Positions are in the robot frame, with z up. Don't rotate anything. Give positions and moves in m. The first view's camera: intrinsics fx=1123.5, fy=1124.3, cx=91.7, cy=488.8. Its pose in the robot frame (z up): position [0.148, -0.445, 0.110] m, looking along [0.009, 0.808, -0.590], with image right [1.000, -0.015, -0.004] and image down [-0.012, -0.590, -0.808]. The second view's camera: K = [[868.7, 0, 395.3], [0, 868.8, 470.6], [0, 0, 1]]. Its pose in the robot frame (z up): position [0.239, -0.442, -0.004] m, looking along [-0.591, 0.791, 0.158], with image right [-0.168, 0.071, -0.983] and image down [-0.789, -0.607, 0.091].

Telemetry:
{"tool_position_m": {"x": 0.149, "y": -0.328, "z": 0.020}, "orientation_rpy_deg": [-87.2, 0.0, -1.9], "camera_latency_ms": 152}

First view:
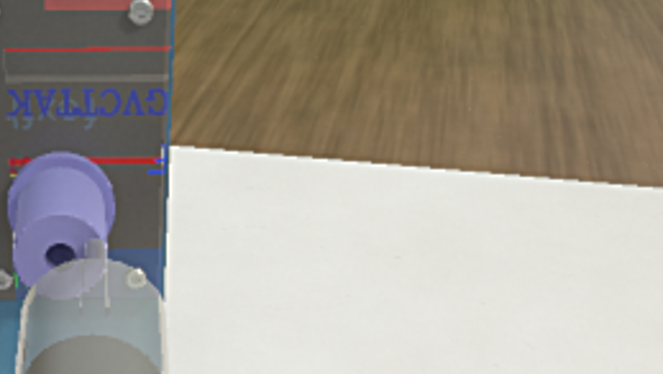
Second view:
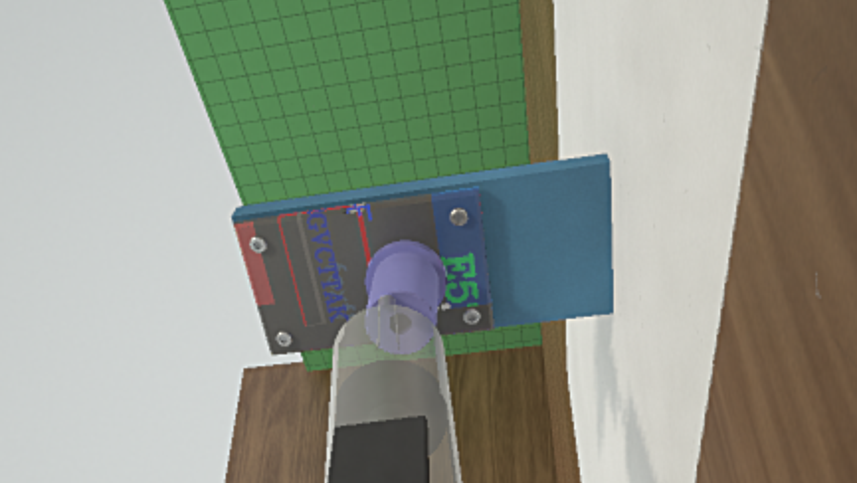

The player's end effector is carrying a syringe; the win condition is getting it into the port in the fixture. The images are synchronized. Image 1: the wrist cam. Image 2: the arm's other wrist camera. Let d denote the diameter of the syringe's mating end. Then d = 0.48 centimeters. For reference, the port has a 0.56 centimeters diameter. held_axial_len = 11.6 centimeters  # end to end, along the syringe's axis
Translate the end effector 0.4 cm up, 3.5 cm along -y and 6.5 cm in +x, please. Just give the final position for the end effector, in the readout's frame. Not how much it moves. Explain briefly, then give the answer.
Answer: Now at {"x": 0.149, "y": -0.328, "z": 0.020}
Move by {"x": 0.065, "y": -0.035, "z": 0.004}
x: 0.149 + 0.065 = 0.214
y: -0.328 - 0.035 = -0.363
z: 0.020 + 0.004 = 0.024
Final answer: {"x": 0.214, "y": -0.363, "z": 0.024}
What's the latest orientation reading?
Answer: [-87.2, 0.0, -1.9]
